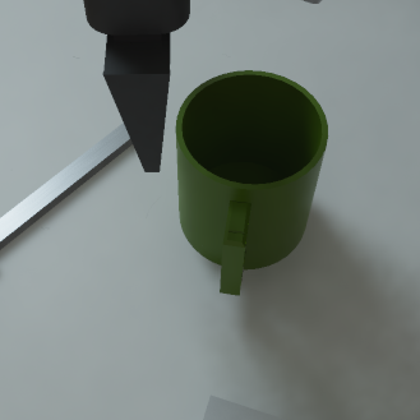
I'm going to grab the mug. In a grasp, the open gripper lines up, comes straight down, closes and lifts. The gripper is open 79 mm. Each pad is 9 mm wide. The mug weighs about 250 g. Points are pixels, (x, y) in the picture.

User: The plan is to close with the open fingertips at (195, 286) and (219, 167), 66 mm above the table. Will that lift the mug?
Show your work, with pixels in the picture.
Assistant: Way in: clear.
The fingers overlap it by 28 mm from their tips.
Width at the pads: 4 mm
Once gripped, the pads press on it head-on.
Weight: about 250 g
Center of mass: (244, 187), 36 mm horizontally from the middle of where it's gripped
The pads can hold that.
Answer: Yes.
